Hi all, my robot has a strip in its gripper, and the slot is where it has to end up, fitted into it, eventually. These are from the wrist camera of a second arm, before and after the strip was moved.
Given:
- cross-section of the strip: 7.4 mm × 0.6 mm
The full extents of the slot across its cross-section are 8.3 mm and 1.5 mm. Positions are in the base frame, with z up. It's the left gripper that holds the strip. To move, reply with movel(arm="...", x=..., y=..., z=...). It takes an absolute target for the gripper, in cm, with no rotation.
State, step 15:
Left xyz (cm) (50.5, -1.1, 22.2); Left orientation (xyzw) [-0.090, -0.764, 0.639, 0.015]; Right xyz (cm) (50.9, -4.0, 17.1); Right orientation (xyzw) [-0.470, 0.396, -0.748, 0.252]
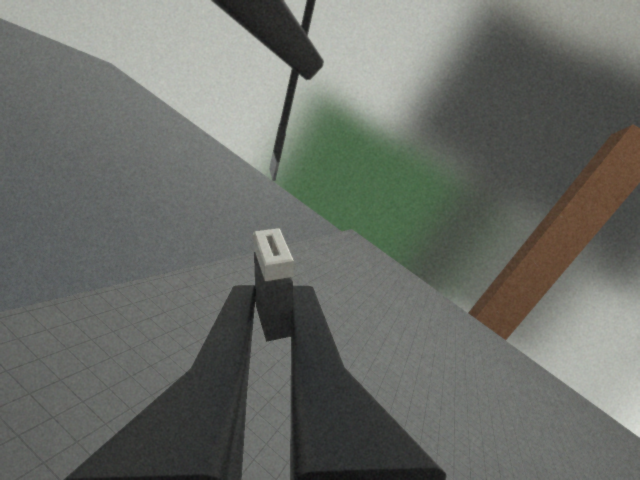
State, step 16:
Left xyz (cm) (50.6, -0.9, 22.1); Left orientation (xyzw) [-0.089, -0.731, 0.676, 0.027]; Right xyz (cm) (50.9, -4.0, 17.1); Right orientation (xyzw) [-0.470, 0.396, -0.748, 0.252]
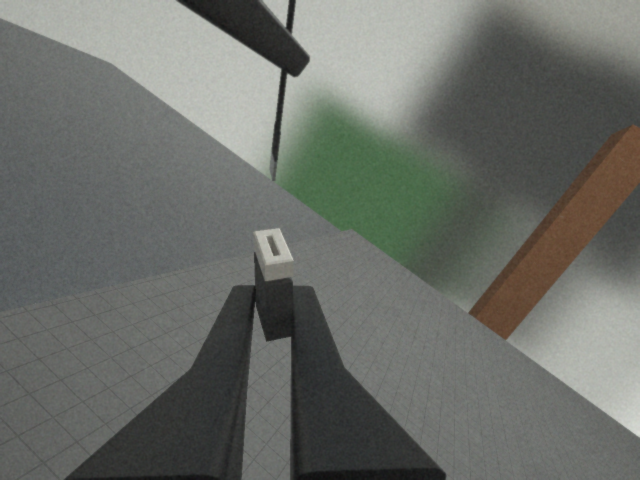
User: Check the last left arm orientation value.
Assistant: [-0.089, -0.731, 0.676, 0.027]
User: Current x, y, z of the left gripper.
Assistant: (50.6, -0.9, 22.1)
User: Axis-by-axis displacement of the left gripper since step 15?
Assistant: (0.1, 0.2, -0.1)
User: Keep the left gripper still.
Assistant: movel(arm="left", x=50.6, y=-0.9, z=22.1)
